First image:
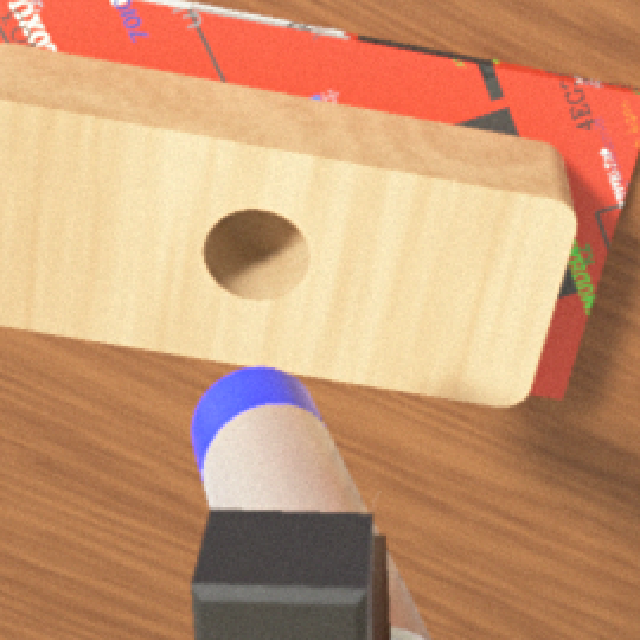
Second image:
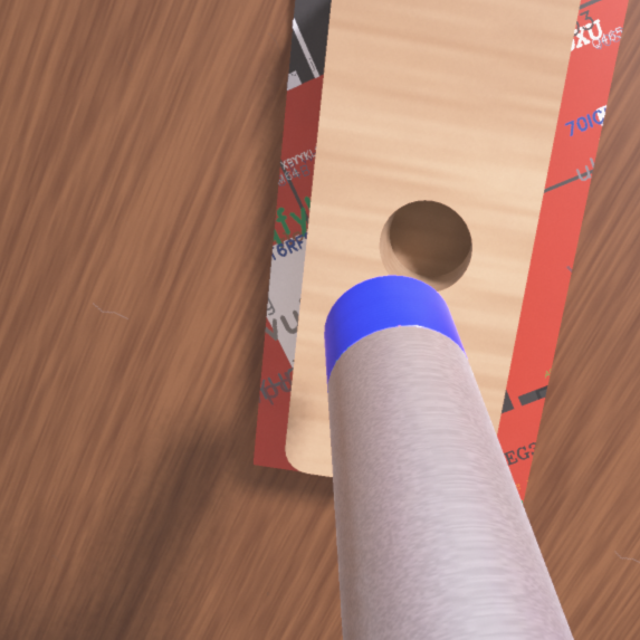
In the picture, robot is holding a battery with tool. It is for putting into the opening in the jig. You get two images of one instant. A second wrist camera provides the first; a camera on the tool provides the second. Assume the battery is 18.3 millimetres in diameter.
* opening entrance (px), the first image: (256, 255)
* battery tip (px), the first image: (254, 423)
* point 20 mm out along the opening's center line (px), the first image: (239, 318)
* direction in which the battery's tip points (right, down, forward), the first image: [-0.31, -0.20, 0.93]
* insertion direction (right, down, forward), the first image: [-0.01, -0.42, 0.91]
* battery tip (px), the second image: (388, 330)
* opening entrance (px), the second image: (425, 247)
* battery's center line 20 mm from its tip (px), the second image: (408, 421)
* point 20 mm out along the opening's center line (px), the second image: (418, 263)
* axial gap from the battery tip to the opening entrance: 43.3 mm
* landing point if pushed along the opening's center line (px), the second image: (414, 274)
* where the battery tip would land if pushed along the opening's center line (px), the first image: (288, 268)

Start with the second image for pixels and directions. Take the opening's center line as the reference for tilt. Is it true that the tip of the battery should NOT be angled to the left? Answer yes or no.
yes

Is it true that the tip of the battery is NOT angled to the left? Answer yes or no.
no

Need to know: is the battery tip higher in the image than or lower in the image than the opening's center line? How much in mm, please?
5.6 mm lower

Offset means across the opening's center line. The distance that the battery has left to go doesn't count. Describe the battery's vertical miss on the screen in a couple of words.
Too far down

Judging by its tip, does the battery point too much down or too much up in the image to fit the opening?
up
